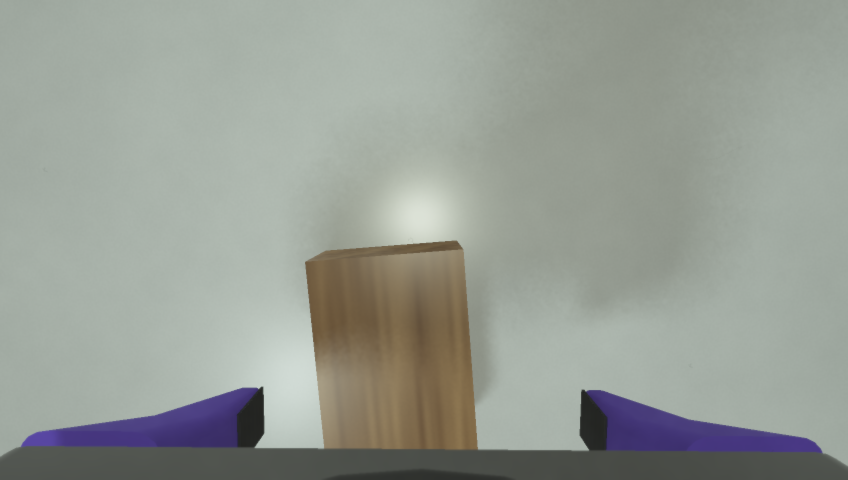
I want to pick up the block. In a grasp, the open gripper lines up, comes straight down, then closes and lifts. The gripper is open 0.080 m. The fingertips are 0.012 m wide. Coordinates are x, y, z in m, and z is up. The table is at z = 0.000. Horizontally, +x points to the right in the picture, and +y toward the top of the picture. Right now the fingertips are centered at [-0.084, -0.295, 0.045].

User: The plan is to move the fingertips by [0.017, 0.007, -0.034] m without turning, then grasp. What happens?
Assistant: A finger hits the block on the way in.

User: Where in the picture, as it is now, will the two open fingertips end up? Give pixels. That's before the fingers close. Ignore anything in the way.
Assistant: [352, 342] and [599, 344]

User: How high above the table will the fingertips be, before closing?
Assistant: 0.011 m
